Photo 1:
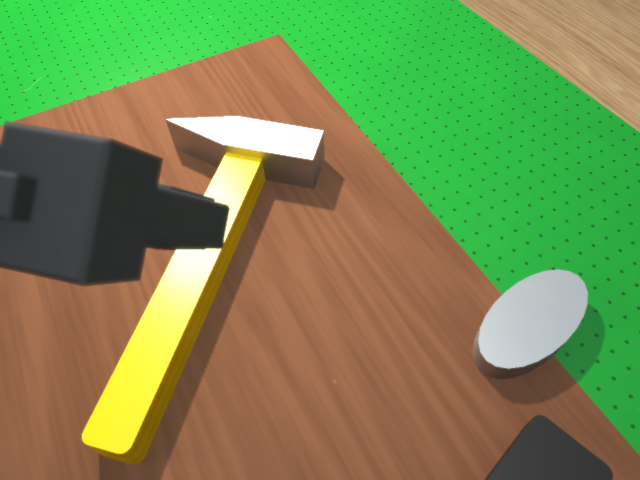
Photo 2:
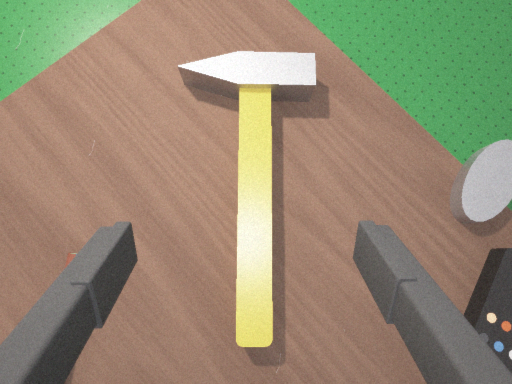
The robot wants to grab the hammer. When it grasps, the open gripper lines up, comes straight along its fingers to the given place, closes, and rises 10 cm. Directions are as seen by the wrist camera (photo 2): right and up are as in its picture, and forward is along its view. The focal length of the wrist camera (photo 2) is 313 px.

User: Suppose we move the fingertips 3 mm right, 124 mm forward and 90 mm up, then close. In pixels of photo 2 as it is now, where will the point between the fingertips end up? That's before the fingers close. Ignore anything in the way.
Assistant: (255, 109)

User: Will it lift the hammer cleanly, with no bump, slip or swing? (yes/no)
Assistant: yes
